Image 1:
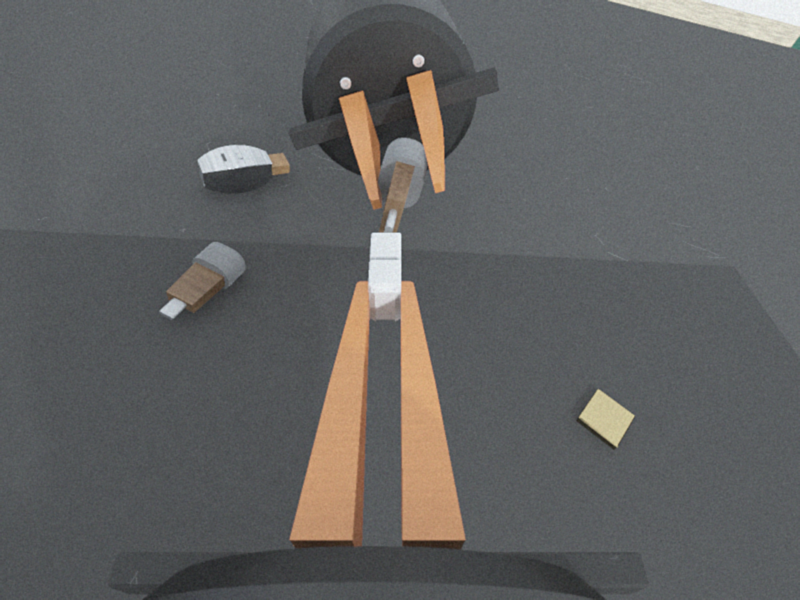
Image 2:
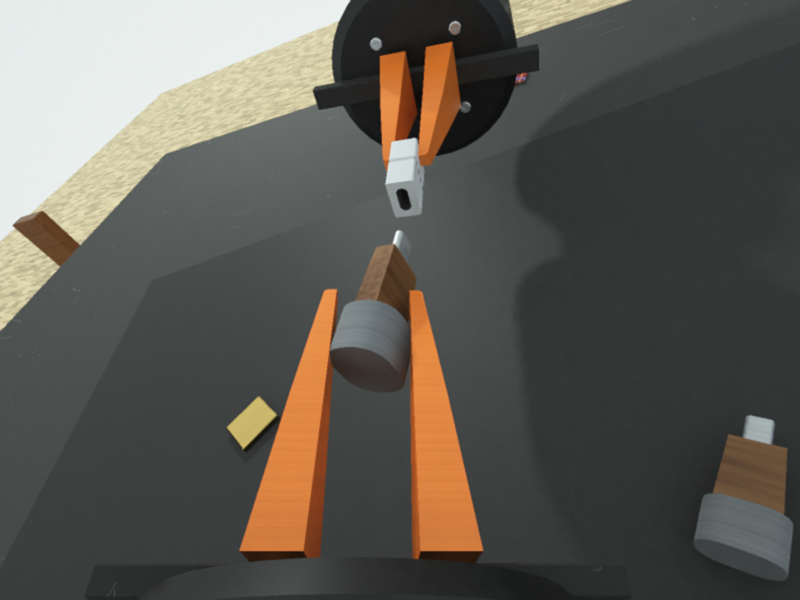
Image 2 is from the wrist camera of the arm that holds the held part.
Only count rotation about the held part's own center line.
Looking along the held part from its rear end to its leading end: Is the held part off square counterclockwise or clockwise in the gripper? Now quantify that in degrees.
counterclockwise, 28°

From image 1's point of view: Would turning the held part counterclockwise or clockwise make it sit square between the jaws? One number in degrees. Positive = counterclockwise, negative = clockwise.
+28

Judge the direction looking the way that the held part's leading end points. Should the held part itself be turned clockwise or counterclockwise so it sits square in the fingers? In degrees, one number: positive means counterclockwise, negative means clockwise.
-28

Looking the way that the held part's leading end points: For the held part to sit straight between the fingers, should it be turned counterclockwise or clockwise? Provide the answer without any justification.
clockwise
